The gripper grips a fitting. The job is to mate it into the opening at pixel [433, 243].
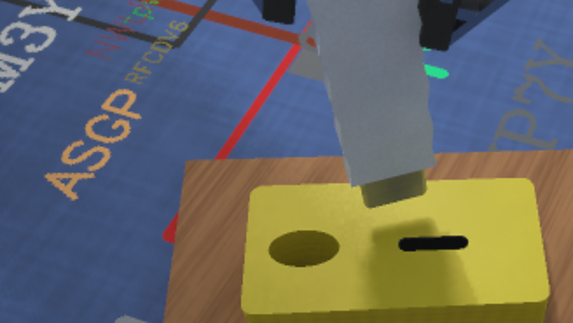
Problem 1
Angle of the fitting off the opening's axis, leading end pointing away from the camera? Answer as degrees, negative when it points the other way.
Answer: -1

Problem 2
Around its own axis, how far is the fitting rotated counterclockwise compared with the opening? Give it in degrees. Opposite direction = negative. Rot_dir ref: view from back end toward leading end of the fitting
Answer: 13

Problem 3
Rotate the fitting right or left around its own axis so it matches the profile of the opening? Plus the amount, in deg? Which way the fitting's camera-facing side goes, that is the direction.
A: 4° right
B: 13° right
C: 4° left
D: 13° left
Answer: D

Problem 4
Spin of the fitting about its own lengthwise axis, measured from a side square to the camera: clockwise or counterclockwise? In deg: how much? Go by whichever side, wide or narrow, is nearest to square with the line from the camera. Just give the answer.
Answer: Counterclockwise, 7°

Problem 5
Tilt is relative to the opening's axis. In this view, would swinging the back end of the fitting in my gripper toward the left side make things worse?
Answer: Yes

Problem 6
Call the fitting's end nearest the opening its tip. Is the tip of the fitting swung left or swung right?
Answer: It's swung right.

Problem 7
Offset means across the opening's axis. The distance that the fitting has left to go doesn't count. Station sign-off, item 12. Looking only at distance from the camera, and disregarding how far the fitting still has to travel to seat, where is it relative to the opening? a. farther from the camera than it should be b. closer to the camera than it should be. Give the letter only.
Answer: a

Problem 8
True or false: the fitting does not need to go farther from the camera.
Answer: True
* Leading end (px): [395, 197]
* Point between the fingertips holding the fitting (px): [357, 17]
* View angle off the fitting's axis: 41°
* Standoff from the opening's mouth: 0.007 m
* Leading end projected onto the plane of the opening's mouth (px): [397, 213]
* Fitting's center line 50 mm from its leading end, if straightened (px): [386, 65]
